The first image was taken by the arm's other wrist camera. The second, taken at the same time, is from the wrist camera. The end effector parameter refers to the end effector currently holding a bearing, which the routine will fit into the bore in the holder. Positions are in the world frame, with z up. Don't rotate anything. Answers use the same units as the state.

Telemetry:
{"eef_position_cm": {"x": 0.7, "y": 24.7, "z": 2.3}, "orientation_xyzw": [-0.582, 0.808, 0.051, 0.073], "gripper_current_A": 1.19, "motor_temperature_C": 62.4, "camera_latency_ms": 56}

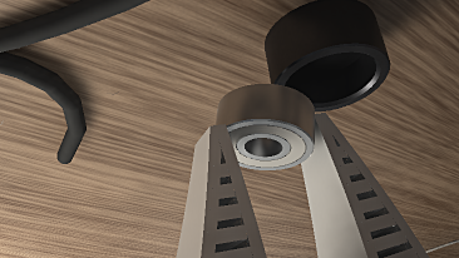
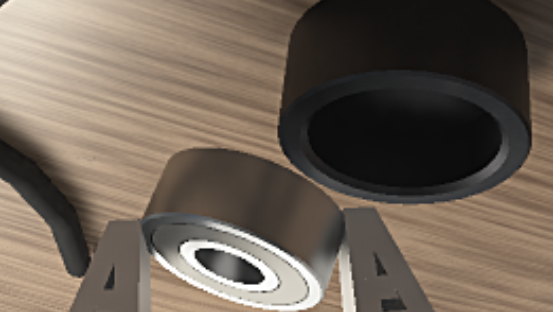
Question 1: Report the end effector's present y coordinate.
24.7
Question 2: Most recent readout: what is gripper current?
1.19 A
